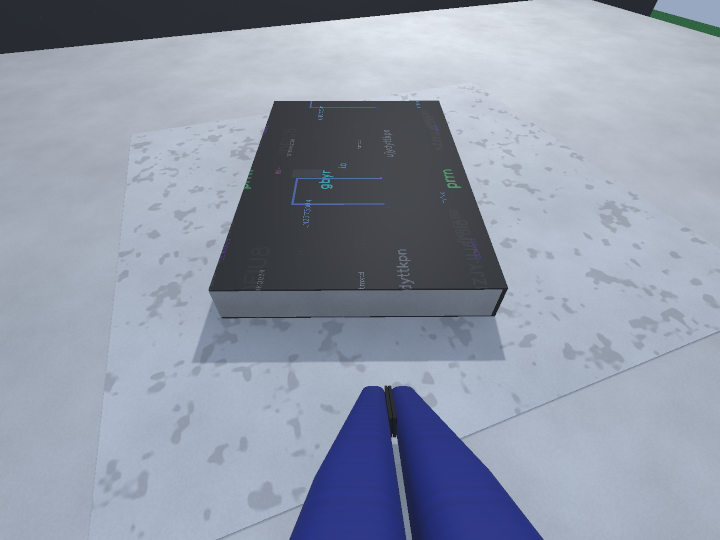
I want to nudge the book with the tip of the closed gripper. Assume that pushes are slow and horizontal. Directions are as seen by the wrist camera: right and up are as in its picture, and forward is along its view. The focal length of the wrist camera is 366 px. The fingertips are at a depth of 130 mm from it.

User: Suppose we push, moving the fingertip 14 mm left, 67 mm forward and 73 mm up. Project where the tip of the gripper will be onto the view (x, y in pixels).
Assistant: (352, 215)

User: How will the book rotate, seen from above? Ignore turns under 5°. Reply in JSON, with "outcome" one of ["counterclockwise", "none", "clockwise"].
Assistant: {"outcome": "none"}

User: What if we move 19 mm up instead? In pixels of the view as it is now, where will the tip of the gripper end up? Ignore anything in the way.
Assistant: (387, 341)

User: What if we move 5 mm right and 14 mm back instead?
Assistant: (405, 409)

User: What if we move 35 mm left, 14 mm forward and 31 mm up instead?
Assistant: (294, 303)

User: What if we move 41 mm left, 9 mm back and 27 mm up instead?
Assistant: (264, 322)

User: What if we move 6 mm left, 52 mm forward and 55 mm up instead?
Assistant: (367, 247)

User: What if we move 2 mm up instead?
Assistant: (387, 387)

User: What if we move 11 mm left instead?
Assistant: (355, 394)
